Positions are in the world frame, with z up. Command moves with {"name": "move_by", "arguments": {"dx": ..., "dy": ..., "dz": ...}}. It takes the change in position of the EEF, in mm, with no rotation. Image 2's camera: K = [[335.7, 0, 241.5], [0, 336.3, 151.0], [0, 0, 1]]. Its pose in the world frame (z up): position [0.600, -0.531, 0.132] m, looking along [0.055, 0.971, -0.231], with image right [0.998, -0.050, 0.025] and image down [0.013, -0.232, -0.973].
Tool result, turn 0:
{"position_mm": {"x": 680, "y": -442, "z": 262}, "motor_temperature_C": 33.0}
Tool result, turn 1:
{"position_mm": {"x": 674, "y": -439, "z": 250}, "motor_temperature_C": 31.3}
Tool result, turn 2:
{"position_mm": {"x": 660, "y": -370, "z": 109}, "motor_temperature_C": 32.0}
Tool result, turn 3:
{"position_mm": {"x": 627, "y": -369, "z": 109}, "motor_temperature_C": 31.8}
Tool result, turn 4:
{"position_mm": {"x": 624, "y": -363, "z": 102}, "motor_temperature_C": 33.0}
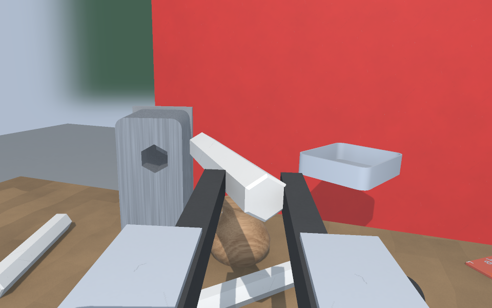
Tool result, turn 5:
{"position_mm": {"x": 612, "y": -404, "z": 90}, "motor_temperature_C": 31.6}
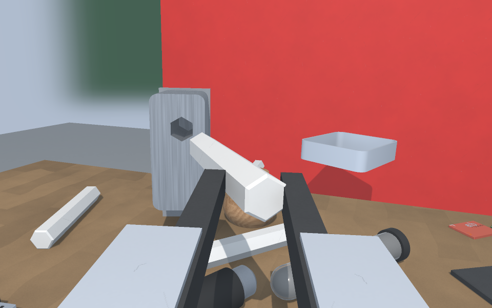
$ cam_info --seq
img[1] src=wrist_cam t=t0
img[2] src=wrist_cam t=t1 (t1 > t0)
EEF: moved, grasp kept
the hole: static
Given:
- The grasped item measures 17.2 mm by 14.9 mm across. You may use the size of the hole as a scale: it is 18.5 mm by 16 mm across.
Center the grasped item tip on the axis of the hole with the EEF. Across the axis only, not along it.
{"name": "move_by", "arguments": {"dx": -18, "dy": 0, "dz": 2}}

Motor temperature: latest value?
31.6 C

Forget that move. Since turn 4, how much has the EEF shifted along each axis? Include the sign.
{"x": -12, "y": -41, "z": -12}
